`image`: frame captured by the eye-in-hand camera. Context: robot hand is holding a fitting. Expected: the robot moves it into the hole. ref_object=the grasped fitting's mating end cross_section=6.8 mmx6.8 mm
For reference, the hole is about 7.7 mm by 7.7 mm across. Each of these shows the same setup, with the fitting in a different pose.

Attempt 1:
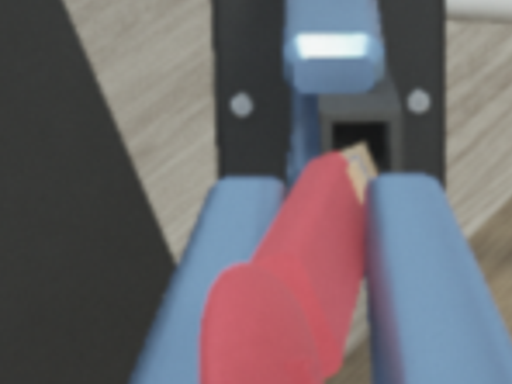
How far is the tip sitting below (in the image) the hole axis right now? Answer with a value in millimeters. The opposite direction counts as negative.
1
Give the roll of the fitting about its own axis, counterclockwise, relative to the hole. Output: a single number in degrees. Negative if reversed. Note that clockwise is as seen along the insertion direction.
22
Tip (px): (349, 177)
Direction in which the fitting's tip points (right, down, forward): [0.10, -0.15, 0.98]

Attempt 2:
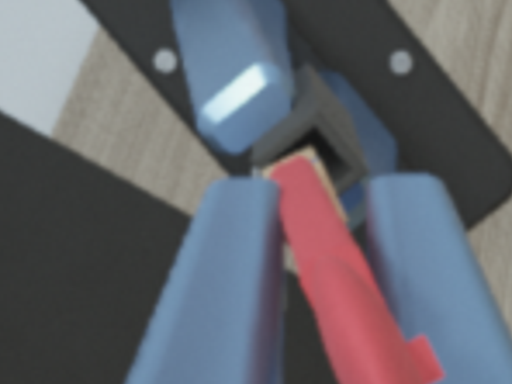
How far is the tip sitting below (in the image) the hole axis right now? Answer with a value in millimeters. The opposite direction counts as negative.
0
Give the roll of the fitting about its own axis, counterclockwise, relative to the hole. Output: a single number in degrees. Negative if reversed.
-14
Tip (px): (297, 182)
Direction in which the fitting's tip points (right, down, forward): [-0.09, -0.12, 0.99]

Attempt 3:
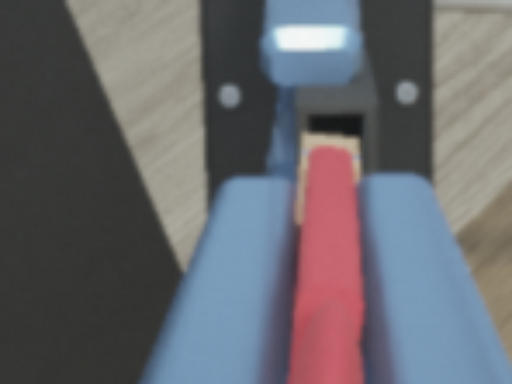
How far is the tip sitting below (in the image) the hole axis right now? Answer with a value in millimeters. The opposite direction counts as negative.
0
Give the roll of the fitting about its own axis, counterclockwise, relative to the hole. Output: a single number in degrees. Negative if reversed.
-7
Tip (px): (327, 162)
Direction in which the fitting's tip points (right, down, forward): [0.01, -0.22, 0.97]

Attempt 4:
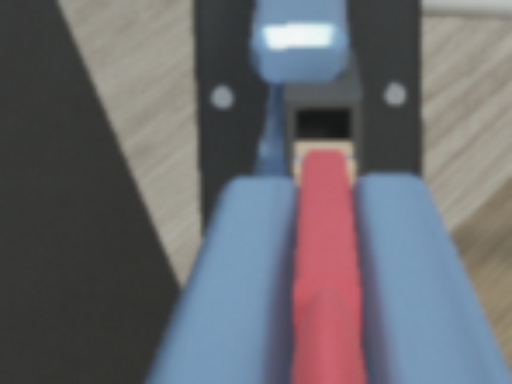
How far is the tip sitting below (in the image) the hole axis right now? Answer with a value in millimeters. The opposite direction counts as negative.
0
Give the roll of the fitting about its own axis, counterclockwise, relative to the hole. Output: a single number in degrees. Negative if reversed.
0
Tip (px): (324, 167)
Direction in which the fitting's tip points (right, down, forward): [0.00, -0.20, 0.98]

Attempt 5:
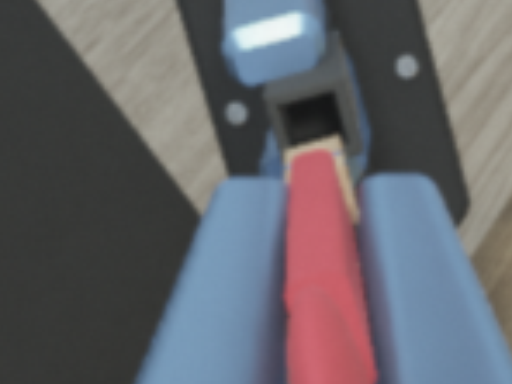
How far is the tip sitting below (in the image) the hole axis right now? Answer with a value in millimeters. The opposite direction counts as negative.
3
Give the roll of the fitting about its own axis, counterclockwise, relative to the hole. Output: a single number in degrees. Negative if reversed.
0
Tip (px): (319, 168)
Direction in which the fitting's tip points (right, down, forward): [-0.01, -0.19, 0.98]

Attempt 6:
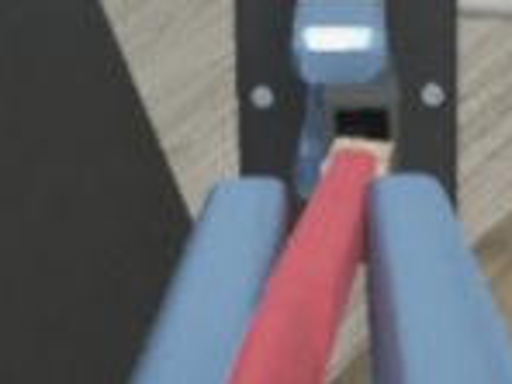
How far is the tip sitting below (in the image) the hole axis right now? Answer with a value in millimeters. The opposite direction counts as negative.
-1
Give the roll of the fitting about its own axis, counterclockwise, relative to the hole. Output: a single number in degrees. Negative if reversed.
-6
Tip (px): (362, 166)
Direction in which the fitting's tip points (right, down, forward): [0.13, -0.20, 0.97]

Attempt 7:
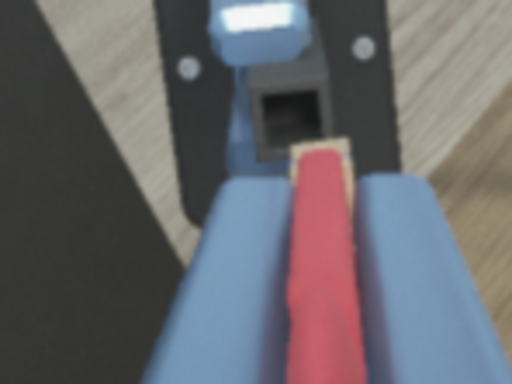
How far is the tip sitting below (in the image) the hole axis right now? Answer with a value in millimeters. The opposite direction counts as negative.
2
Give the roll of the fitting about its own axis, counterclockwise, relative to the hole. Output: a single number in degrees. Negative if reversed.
2
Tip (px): (324, 167)
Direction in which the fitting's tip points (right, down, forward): [0.00, -0.20, 0.98]
